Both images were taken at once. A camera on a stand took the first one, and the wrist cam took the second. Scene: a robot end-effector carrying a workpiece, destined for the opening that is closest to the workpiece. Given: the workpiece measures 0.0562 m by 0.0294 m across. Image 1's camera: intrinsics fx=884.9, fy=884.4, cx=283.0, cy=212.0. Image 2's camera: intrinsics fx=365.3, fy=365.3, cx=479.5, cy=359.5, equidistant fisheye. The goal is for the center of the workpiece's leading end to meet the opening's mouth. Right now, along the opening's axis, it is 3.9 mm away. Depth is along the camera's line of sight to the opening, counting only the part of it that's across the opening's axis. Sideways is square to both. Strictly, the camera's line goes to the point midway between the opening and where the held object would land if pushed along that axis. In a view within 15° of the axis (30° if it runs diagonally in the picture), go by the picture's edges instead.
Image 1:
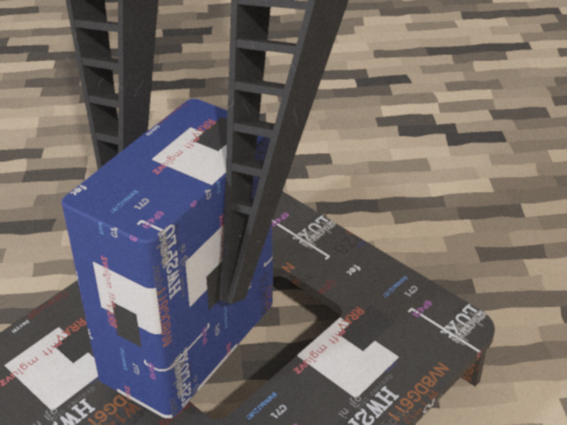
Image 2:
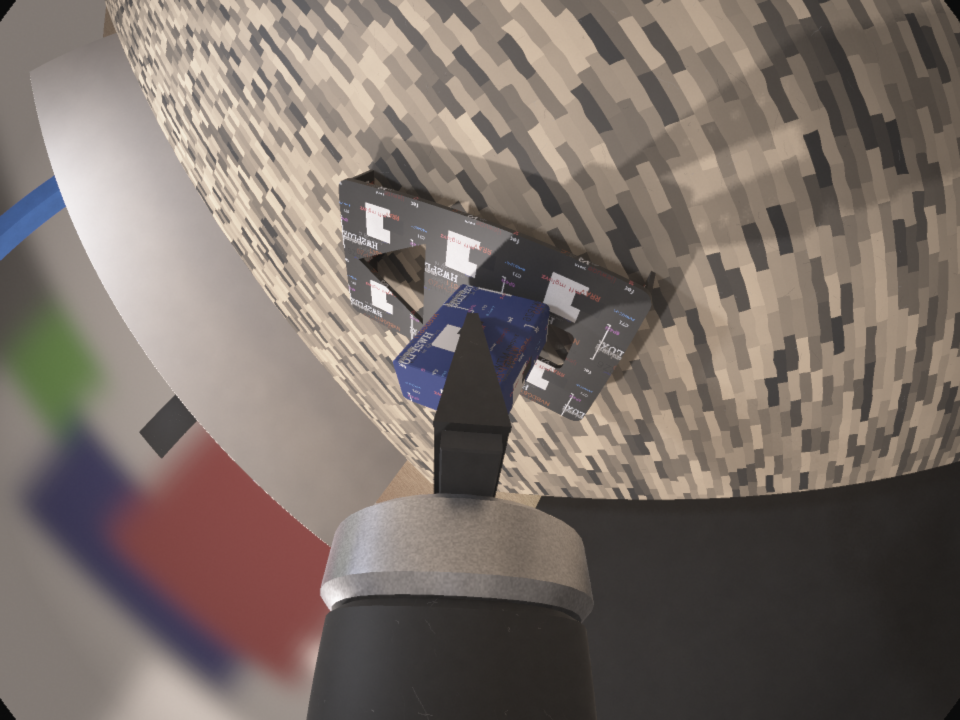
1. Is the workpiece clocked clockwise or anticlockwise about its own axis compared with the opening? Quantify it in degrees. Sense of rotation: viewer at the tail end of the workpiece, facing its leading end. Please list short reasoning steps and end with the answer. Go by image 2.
Across its leading end, its midline runs from (462, 302) to (547, 324)
Matched to the opening, that would run from (462, 295) to (546, 331)
So it's rolled about 11° anticlockwise
=> 11 deg anticlockwise
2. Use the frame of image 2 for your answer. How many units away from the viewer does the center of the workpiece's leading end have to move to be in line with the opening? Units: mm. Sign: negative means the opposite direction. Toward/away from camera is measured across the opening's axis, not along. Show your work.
Image 2: leading end at (503, 312), opening at (524, 333)
Image 1: leading end at (189, 338), opening at (250, 337)
Let g be the gap along the axis, d the offset away from image 2's camera, and s the offset to the right in image 2
s ≈ -17.7 mm
In image 2 it looks -3.3 mm out along the axis: 0.7 g + 0.72 d + 0.04 s = -3.3
In image 1 it looks 1.4 mm out along the axis: 0.63 g - 0.69 d + 0.34 s = 1.4
Solving: g = 3.8 mm, d = -7.3 mm
=> 7.3
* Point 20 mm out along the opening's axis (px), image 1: (246, 296)
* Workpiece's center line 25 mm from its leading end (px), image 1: (183, 283)
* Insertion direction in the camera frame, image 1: [0.03, 0.73, 0.68]
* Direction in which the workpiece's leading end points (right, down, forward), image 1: [-0.01, 0.75, 0.66]
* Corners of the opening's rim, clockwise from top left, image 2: (486, 294), (576, 335), (560, 370), (479, 331)
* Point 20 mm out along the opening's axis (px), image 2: (511, 353)
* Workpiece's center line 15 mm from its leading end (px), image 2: (493, 327)
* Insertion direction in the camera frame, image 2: [0.47, -0.63, 0.62]
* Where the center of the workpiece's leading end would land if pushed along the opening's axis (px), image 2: (506, 309)
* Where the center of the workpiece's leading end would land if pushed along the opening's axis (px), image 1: (190, 346)
